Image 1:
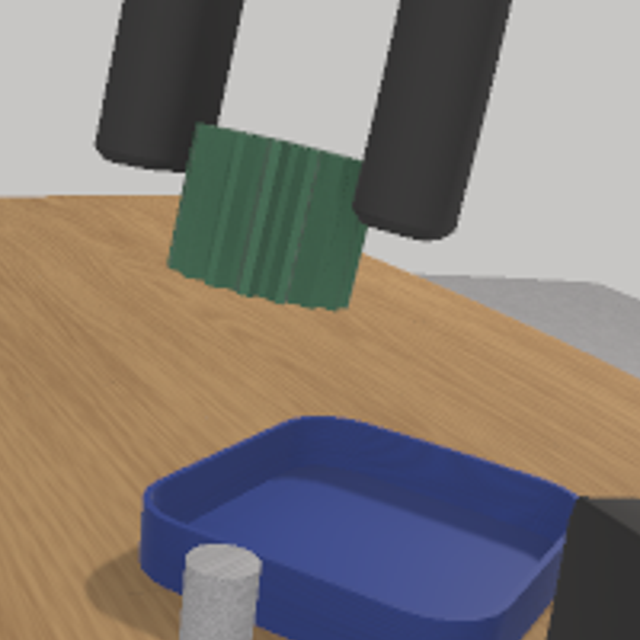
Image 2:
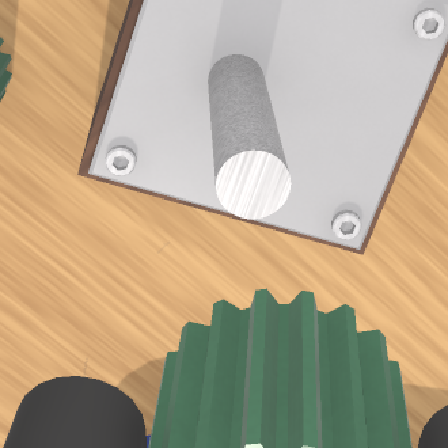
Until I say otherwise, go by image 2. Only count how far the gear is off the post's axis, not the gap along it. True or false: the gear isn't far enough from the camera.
False
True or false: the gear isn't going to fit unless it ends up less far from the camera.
True
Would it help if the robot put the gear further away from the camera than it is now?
No
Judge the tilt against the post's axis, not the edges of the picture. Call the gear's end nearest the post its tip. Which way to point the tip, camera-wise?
Away from the camera.
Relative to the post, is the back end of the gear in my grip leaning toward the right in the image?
No
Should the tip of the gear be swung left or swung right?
It should be swung left.
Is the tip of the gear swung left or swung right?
It's swung right.
